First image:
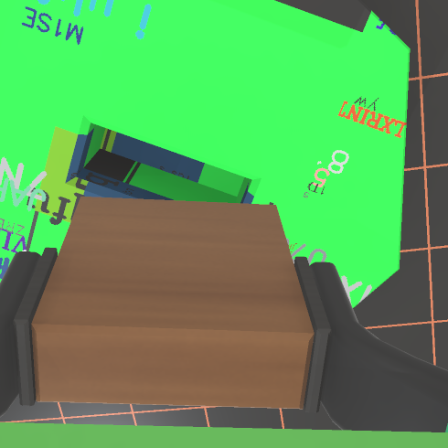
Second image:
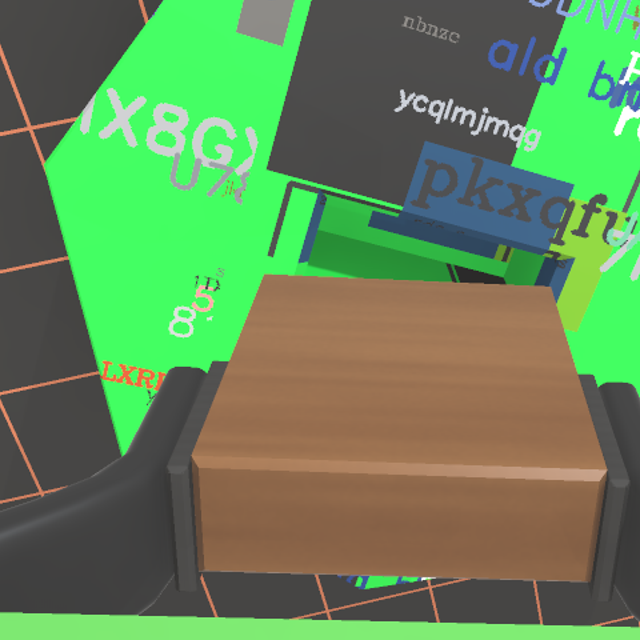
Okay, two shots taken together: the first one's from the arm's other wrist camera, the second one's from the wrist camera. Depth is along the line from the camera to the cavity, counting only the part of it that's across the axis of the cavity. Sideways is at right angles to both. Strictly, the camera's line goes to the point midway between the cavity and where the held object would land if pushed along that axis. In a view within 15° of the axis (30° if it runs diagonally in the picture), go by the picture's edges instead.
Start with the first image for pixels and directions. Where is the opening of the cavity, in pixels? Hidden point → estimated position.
(161, 180)

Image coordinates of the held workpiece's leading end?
(178, 229)

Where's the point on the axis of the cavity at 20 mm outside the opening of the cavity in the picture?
(145, 215)

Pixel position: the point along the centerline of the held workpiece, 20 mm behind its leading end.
(175, 281)

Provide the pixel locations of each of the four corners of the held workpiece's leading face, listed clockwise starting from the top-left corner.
(85, 198), (271, 206), (266, 258), (86, 251)

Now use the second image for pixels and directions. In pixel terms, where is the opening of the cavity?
(434, 273)

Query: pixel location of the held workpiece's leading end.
(406, 322)

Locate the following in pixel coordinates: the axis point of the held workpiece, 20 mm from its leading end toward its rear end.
(403, 397)

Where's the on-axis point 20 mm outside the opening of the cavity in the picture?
(453, 333)

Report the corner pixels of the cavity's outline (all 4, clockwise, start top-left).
(327, 202), (562, 264), (531, 338), (303, 283)

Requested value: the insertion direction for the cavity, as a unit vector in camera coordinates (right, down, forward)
[-0.15, -0.44, 0.89]

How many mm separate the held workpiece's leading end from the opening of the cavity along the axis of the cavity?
21 mm

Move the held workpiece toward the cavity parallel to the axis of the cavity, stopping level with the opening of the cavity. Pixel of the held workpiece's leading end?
(392, 261)

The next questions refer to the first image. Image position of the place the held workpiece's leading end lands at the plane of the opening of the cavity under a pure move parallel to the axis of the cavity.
(190, 192)

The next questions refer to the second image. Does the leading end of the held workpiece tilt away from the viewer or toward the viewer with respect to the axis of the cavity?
away

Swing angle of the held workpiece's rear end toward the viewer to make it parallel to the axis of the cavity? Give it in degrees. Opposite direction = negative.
-3

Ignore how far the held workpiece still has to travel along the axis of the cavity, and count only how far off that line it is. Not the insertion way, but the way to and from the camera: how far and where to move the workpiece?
4 mm farther from the camera

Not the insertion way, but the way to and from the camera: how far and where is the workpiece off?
4 mm too close to the camera

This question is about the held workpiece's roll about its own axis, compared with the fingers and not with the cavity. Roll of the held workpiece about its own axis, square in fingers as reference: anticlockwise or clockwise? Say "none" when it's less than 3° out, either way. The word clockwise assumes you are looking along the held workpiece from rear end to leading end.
none

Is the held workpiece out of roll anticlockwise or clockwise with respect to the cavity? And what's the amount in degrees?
15° anticlockwise

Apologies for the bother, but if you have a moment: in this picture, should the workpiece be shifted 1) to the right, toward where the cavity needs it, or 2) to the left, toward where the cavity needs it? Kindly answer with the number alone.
1
